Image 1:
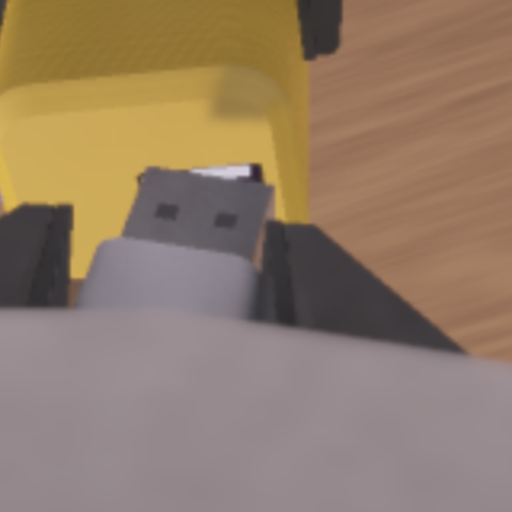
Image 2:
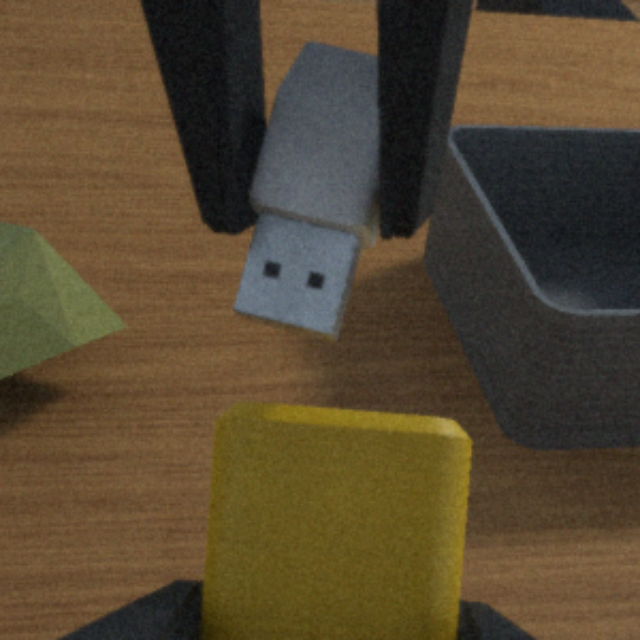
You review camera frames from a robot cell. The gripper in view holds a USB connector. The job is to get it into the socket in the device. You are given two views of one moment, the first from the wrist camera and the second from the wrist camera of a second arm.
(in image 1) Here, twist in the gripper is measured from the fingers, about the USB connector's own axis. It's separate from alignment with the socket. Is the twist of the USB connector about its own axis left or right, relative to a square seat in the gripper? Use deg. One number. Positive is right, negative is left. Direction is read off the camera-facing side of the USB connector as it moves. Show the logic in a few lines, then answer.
Across its tip, its midline runs from [146, 181] to [275, 201]
Square in the fingers, that would run from [147, 177] to [275, 204]
So it's rolled about 4° left
Final answer: -4
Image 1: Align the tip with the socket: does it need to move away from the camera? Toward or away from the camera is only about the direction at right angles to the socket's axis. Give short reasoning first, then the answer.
Image 1: tip at [210, 191], socket at [202, 187]
Image 2: tip at [284, 327], socket at [301, 414]
Let g be the gap along the axis, d the offset away from image 1's camera, and s the offset to the right in image 1
s ≈ 0.9 mm
In image 1 it looks 0.3 mm out along the axis: 0.66 g + 0.75 d = 0.3
In image 2 it looks 9.9 mm out along the axis: 1.0 g - 0.09 d - 0.02 s = 9.9
Solving: g = 9.2 mm, d = -7.7 mm
Final answer: yes
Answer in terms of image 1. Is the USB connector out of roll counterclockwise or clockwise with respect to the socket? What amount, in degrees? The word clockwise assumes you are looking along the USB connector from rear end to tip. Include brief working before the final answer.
Across its tip, its midline runs from [146, 181] to [275, 201]
Matched to the socket, that would run from [148, 188] to [275, 193]
So it's rolled about 9° clockwise
Final answer: 9° clockwise
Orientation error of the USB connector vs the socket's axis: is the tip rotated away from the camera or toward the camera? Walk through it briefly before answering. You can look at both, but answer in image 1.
Tip at [210, 191]
10 mm back along its center line: [185, 268]
If it were straight, that would be at [206, 268]
The difference has a component of 3.1 px away from the camera
At about 8.25 px/mm, that's 3.1 / 8.25 = 0.4 mm
Its rear end leans asin(0.4 / 10) = 2° that way, so its tip points toward the camera
Final answer: toward
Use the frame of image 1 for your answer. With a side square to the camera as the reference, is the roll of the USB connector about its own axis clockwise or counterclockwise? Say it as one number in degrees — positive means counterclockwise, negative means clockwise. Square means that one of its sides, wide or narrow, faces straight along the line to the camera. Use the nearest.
13
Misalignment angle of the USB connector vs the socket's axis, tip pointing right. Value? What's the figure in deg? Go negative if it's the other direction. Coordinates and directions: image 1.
11
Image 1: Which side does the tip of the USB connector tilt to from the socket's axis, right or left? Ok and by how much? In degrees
11° right
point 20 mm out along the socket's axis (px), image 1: [192, 335]
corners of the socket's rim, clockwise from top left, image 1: [135, 174], [261, 162], [268, 200], [144, 211]
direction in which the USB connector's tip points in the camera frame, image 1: [0.20, -0.67, 0.71]
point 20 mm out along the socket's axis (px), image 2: [313, 251]
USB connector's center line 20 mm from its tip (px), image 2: [329, 160]
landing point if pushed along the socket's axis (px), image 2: [279, 406]
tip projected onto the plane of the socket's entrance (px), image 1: [214, 126]
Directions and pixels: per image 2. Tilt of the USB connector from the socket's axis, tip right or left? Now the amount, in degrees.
11° left
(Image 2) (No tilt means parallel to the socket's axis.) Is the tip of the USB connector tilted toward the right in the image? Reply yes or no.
no
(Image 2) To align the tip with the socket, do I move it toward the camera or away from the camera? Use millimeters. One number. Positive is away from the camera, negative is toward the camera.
7.4
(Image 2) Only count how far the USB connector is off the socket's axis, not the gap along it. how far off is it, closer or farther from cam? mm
closer, 7.4 mm
